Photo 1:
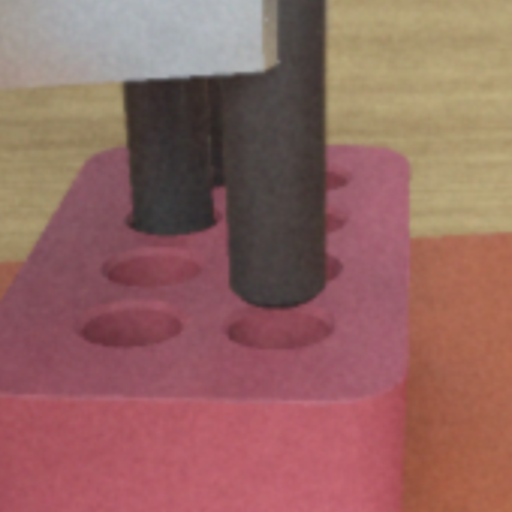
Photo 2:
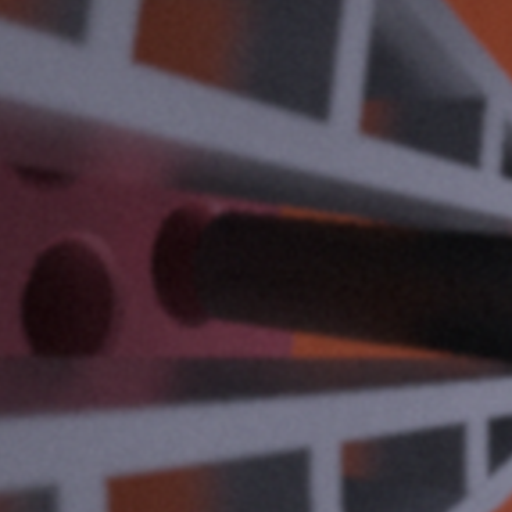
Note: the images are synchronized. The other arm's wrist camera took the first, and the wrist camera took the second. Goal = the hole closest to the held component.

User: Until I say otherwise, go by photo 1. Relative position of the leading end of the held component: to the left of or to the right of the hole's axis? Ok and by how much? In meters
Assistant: right, 0.0001 m
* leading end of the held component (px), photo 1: (278, 293)
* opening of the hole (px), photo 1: (278, 324)
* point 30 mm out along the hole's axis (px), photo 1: (272, 48)
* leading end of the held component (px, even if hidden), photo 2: (222, 265)
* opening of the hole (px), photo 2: (195, 261)
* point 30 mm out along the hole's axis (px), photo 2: (430, 287)
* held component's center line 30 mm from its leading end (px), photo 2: (467, 293)
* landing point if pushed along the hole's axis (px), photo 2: (196, 262)
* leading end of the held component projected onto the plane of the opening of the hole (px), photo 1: (279, 325)
